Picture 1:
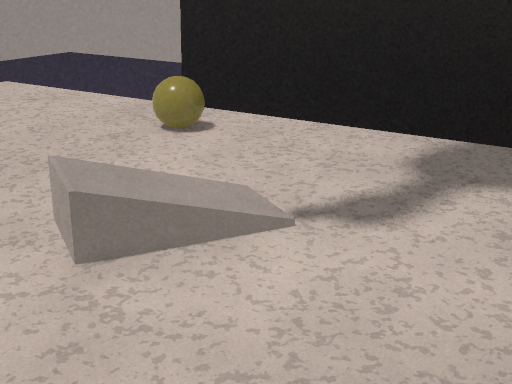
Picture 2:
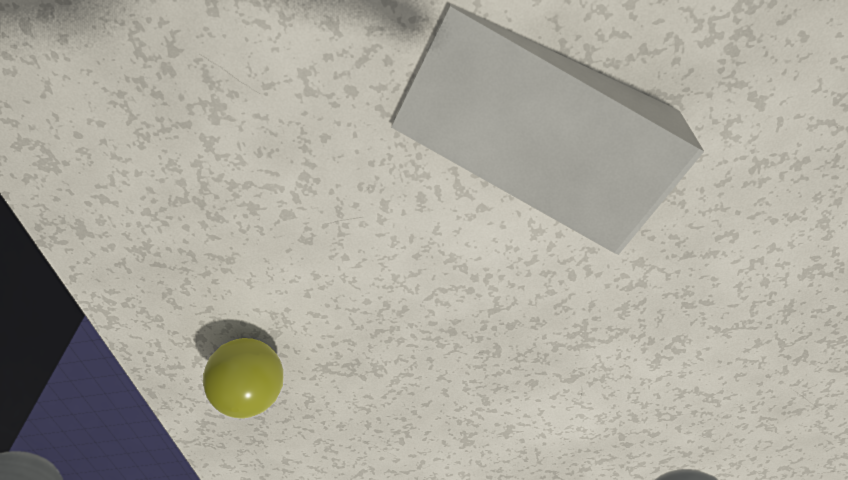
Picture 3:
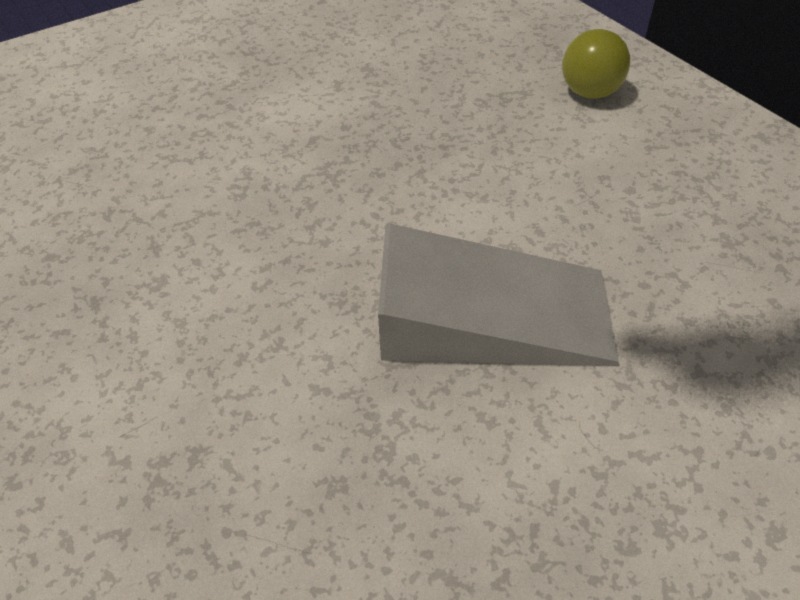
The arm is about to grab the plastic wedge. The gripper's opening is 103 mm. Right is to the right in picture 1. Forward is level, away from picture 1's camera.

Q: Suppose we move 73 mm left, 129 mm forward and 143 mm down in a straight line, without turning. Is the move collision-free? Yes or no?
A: Yes
